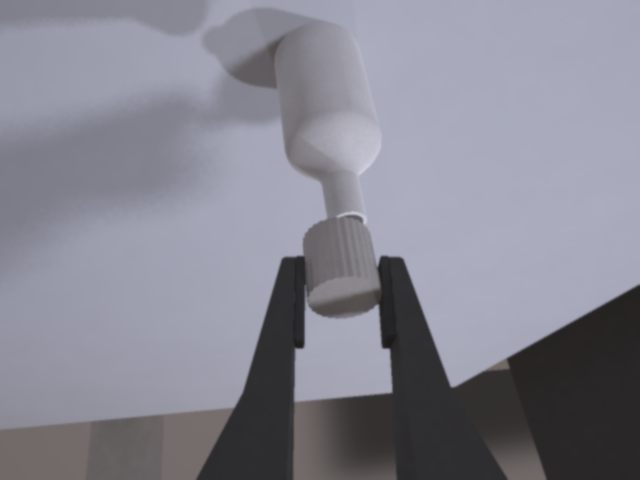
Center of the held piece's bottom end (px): [336, 240]
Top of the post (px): [347, 223]
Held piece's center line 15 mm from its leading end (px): [342, 283]
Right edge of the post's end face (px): [367, 219]
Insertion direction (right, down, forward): [-0.13, -0.86, 0.50]
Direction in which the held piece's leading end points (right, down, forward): [-0.08, -0.75, 0.66]
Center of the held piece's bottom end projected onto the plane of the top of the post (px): [330, 206]
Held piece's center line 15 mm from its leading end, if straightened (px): [344, 288]
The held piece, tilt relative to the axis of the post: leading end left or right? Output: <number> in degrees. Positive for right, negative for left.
0.9
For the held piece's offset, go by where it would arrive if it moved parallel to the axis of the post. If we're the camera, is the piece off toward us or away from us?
toward us
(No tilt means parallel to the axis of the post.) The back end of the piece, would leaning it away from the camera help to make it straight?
Yes
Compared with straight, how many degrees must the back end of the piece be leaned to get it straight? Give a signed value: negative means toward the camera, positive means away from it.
+11.3°
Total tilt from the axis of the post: 11.3°
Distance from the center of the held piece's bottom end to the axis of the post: 1.2 cm
